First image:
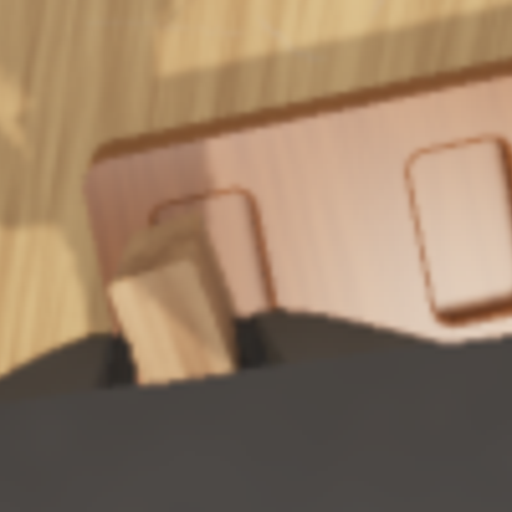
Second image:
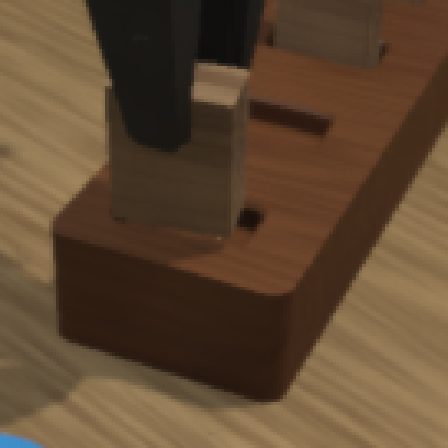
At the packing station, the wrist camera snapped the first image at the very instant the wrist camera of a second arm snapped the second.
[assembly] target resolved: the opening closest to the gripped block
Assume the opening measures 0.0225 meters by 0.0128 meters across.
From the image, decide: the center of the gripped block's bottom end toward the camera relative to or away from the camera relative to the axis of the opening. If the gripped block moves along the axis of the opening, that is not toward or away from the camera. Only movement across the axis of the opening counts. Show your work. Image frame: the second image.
The second image: leading end at (177, 209), opening at (188, 212)
The first image: leading end at (190, 293), opening at (217, 284)
Let g be the gap along the axis, d the offset away from the second image's camera, and s the offset to the right in the second image
s ≈ -1.7 mm
In the second image it looks 0.4 mm out along the axis: 0.82 g + 0.57 d = 0.4
In the first image it looks -3.6 mm across the axis (right is positive): 0.91 d + 0.41 s = -3.6
Solving: g = 2.7 mm, d = -3.2 mm
Final answer: Toward

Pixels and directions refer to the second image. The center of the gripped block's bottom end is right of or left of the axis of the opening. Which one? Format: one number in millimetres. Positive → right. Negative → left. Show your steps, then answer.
Leading end at (177, 209), opening at (188, 212)
Gap along the axis ≈ 2.7 mm
Pushed straight in, it lands at (177, 223)
Its miss has a component of 10.4 px left
Scale that way ≈ 6.2 px/mm
Offset = 10.4 / 6.2 = 1.7 mm
Final answer: -1.7

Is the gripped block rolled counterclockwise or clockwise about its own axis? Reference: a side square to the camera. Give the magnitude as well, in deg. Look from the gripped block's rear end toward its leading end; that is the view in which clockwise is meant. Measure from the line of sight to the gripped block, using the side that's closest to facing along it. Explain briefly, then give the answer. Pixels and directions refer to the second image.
Across its leading end, its midline runs from (119, 198) to (237, 220)
Square to the camera, that would run from (116, 209) to (239, 209)
So it's rolled about 16° clockwise
Final answer: Clockwise, 16 deg

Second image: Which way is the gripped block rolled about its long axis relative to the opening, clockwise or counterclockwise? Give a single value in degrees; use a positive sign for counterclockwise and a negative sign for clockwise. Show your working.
Across its leading end, its midline runs from (119, 198) to (237, 220)
Matched to the opening, that would run from (122, 192) to (234, 226)
So it's rolled about 8° counterclockwise
Final answer: +8

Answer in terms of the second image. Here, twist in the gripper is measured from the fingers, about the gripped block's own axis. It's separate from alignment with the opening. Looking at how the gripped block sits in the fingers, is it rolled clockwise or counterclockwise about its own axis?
Counterclockwise

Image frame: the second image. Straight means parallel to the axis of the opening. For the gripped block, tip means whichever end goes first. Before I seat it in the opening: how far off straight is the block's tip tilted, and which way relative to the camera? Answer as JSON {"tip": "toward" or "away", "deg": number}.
{"tip": "away", "deg": 5}

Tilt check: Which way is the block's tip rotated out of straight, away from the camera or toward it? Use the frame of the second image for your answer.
The tip is rotated 5° away from the camera.
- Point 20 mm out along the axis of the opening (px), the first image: (225, 321)
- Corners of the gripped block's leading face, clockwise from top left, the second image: (128, 179), (245, 201), (229, 240), (109, 217)
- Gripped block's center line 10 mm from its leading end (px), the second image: (177, 159)
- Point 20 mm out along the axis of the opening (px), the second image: (189, 106)
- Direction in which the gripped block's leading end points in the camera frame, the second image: [0.04, 0.62, 0.79]
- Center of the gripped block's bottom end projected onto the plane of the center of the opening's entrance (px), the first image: (190, 288)

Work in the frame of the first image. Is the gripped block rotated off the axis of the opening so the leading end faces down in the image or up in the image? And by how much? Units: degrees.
Up, 3 deg
